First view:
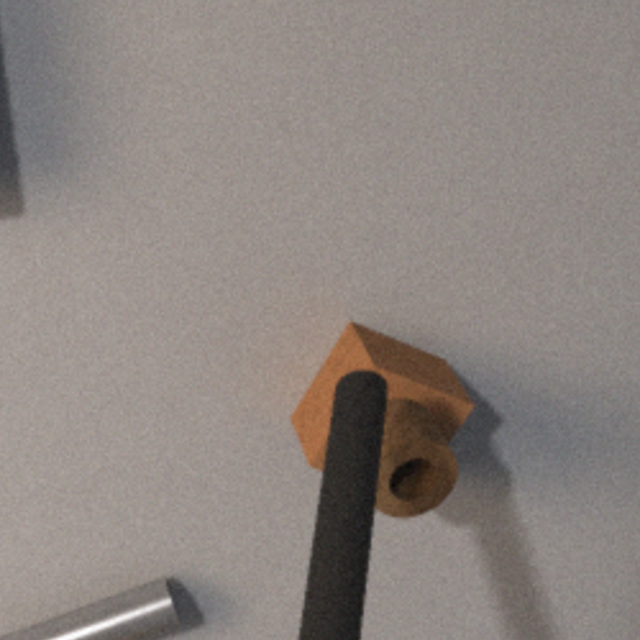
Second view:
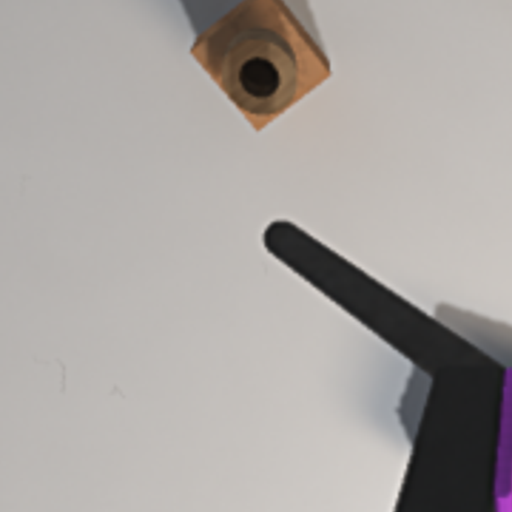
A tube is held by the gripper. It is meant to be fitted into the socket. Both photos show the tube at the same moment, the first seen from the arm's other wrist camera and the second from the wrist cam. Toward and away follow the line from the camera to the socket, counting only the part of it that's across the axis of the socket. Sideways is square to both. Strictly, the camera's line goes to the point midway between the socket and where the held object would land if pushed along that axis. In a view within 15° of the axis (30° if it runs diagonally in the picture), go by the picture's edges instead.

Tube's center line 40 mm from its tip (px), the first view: (334,601)
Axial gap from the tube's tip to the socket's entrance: 14 mm
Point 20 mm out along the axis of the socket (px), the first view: (448,549)
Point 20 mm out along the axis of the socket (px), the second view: (256,100)
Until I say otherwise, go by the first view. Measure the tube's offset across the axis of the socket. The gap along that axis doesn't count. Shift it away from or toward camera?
Away
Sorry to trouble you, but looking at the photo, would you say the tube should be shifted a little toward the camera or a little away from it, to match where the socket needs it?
away
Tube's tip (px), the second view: (281,238)
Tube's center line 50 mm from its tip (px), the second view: (388,315)
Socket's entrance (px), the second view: (259,77)
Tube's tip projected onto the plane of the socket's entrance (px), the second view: (282,216)
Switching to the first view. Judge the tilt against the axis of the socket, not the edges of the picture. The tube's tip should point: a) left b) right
a
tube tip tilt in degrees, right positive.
19
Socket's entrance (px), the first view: (412,479)
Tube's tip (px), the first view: (361,391)
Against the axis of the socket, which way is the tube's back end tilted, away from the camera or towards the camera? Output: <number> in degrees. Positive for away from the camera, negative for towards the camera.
3
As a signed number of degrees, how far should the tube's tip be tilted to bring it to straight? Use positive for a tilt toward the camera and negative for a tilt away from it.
-3°
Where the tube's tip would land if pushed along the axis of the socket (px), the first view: (339,348)
